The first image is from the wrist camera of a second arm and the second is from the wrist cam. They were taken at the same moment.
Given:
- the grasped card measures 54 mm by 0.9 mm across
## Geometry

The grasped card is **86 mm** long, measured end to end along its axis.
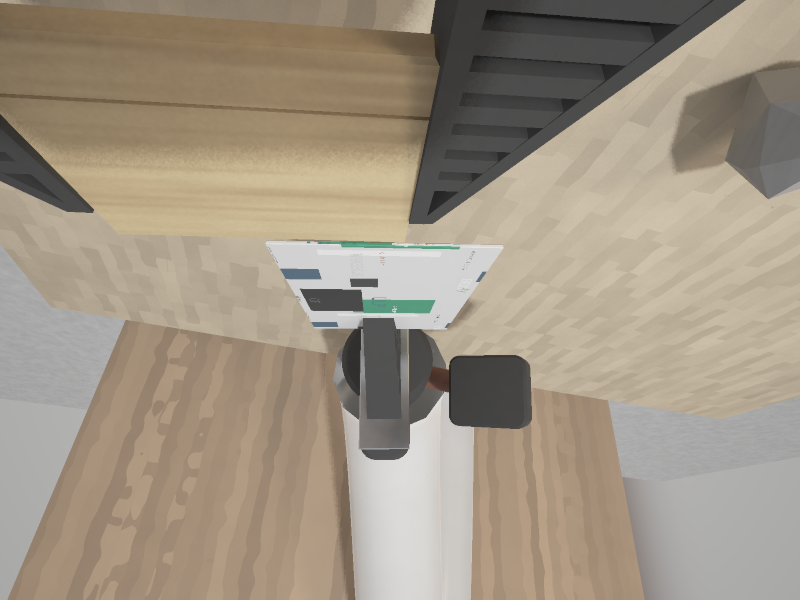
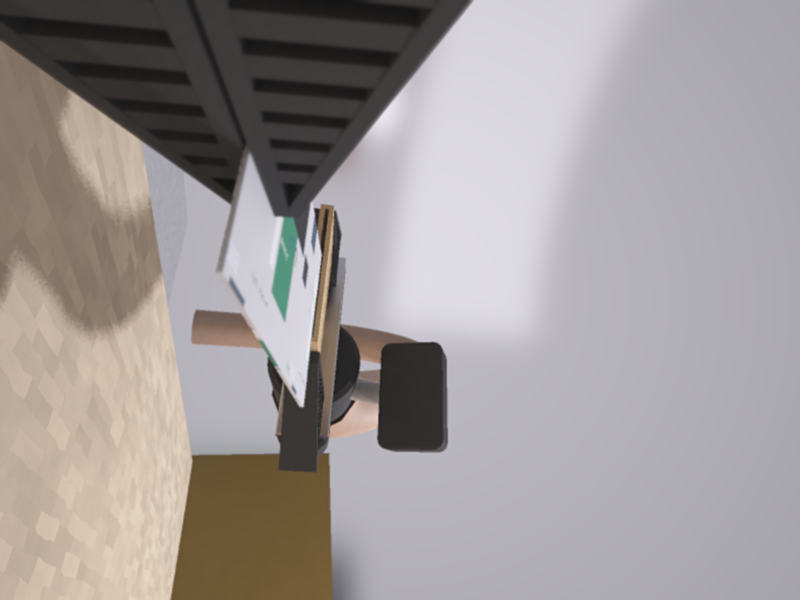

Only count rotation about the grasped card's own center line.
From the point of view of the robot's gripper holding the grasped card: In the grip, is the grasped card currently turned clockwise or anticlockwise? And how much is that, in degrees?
0°
